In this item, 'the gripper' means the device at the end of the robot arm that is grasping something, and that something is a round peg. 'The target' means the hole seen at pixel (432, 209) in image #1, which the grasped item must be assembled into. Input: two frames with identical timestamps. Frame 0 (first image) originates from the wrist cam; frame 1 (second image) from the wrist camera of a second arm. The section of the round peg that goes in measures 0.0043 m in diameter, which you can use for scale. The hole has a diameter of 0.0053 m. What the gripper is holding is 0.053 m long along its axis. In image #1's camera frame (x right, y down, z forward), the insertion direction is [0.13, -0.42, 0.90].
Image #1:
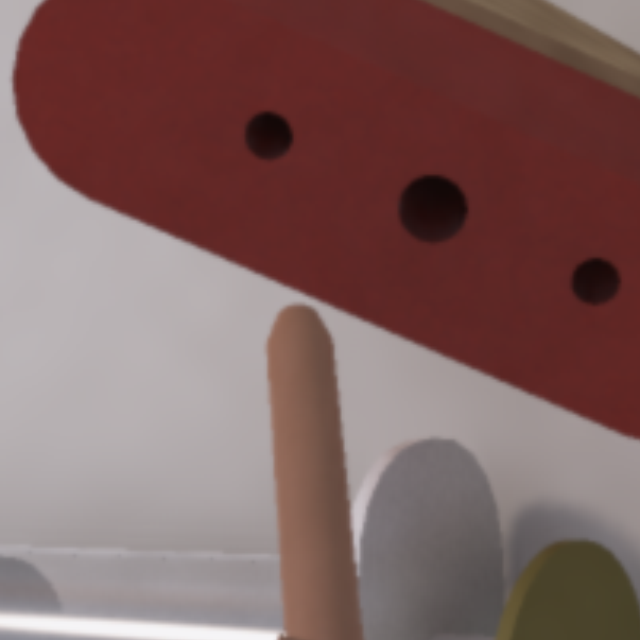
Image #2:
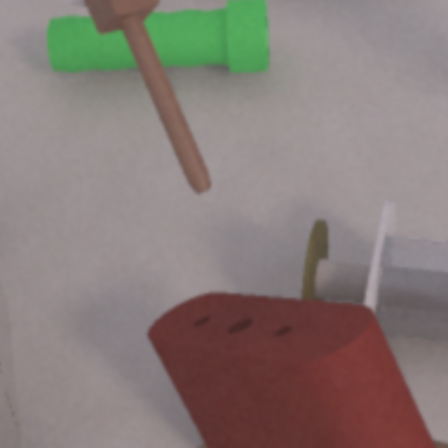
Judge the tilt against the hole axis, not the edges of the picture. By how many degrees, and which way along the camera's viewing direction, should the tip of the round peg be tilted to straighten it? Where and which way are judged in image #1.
14° away from the camera
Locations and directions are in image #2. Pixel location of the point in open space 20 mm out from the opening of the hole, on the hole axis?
(195, 236)
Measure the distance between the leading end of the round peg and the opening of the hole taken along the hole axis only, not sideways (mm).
28
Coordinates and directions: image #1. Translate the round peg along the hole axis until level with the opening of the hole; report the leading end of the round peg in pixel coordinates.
(348, 209)
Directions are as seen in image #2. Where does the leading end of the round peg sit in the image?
(204, 190)
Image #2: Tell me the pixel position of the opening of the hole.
(240, 325)
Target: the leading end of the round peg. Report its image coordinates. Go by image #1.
(297, 322)
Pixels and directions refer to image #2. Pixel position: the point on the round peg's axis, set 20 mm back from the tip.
(161, 91)
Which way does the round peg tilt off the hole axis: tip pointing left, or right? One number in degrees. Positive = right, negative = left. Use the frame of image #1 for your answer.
-16
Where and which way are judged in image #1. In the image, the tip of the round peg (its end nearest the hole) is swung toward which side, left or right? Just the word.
left
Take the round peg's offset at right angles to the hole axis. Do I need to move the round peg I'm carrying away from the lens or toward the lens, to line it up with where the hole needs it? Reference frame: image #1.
I need to move it toward the lens.
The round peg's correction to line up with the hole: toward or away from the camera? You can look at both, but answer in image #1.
Toward
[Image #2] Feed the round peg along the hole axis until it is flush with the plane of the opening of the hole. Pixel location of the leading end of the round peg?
(268, 320)
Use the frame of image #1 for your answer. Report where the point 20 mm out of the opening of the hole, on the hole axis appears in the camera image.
(409, 285)
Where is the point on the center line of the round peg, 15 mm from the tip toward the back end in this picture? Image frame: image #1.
(310, 471)
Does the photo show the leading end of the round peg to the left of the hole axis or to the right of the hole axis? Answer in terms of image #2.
Right
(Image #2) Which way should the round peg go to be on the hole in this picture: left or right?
left
